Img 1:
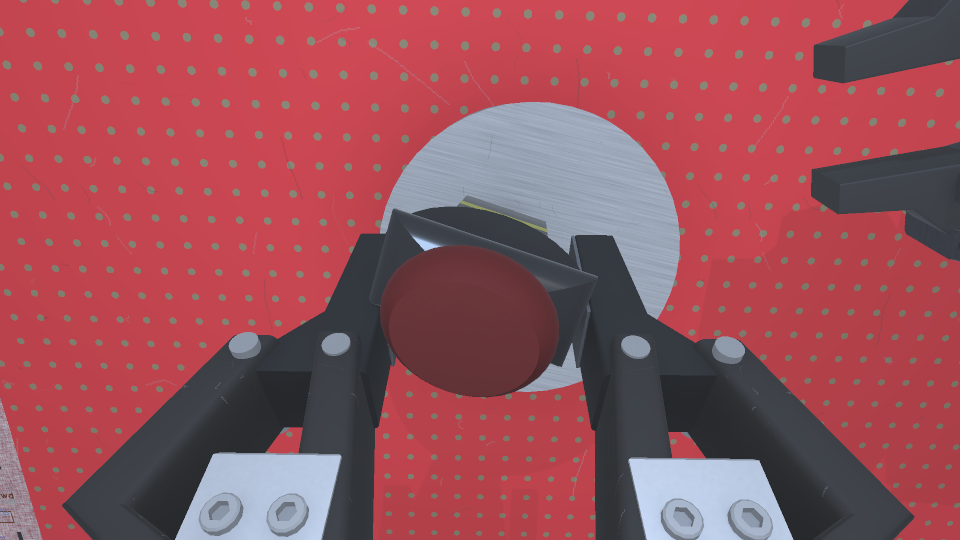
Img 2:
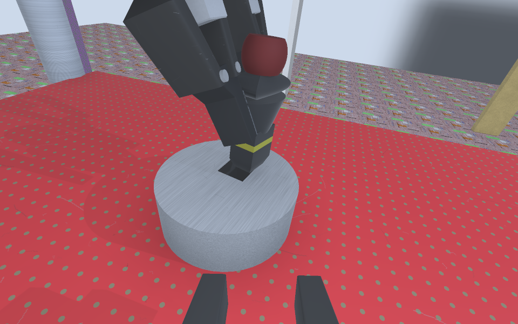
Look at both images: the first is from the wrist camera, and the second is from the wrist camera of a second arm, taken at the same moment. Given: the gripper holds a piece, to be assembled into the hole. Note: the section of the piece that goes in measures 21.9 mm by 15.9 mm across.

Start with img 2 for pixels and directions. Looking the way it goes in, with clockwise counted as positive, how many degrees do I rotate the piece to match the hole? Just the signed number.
-4

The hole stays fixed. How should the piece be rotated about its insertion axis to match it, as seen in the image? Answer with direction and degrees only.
counterclockwise 4 degrees

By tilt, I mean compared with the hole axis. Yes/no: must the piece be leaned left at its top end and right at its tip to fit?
yes

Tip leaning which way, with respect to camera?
Toward the camera.

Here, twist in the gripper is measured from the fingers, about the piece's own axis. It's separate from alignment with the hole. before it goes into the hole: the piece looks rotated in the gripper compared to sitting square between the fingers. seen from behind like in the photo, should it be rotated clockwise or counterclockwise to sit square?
counterclockwise

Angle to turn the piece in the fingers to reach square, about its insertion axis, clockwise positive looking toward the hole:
-17°

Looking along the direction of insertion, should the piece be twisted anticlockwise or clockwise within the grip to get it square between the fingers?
anticlockwise

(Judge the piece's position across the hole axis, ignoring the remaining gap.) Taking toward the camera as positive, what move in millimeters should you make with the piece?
-4.6 mm

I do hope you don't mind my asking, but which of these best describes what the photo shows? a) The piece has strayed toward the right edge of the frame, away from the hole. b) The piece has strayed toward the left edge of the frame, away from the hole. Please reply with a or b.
a
